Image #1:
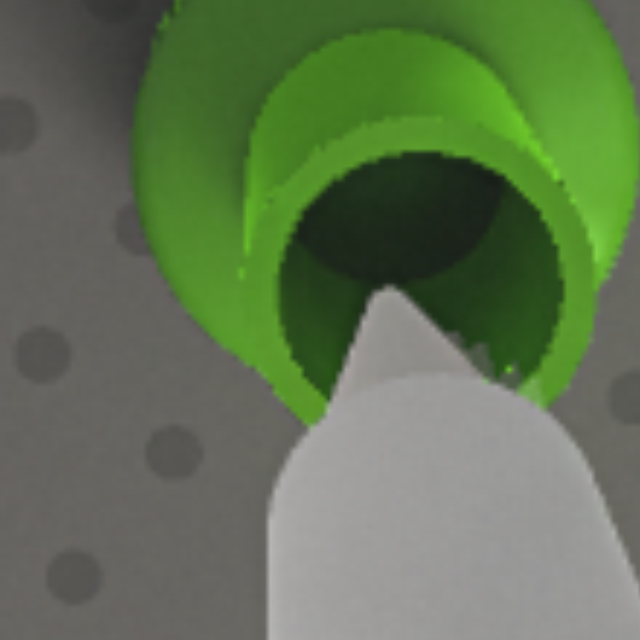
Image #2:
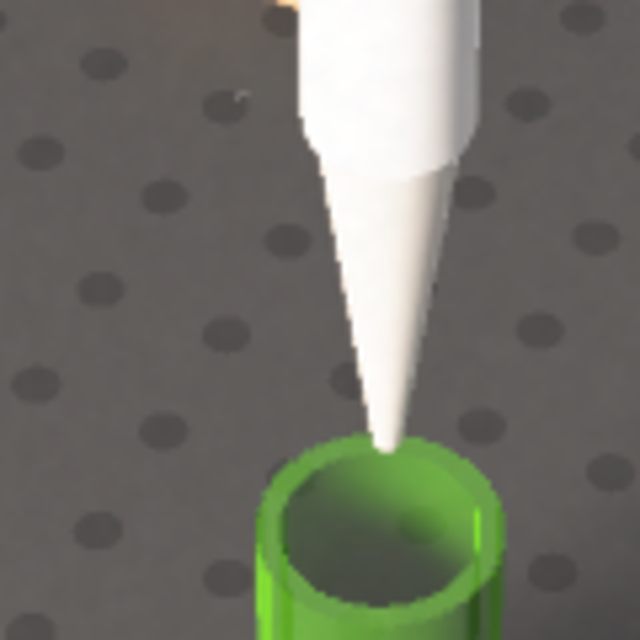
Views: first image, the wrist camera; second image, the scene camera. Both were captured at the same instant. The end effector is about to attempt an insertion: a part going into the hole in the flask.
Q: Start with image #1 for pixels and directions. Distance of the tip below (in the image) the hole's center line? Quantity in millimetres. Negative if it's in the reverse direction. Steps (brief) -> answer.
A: Tip at [389, 309], hole at [419, 292]
Gap along the axis ≈ 8.9 mm
Pushed straight in, it lands at [382, 274]
Its miss has a component of 18.4 px up in the image
Scale that way ≈ 16.32 px/mm
Offset = 18.4 / 16.32 = 1.1 mm
Answer: -1.1
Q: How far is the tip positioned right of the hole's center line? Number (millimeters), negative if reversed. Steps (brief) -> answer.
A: Tip at [389, 309], hole at [419, 292]
Gap along the axis ≈ 8.9 mm
Pushed straight in, it lands at [382, 274]
Its miss has a component of 37.8 px left
Scale that way ≈ 16.72 px/mm
Offset = 37.8 / 16.72 = 2.3 mm
Answer: -2.3
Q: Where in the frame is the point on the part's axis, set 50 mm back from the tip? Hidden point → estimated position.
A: [452, 619]
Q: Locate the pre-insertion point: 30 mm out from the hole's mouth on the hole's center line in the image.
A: [455, 432]
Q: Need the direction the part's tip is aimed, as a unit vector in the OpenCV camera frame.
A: [-0.03, -0.19, 0.98]
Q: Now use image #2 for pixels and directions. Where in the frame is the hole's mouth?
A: [380, 528]
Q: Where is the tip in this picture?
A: [387, 439]
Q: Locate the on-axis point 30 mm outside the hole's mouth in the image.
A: [381, 296]
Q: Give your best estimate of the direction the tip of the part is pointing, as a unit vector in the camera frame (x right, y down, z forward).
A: [-0.08, 0.64, 0.76]
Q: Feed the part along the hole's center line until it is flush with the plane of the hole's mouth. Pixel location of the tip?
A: [387, 506]
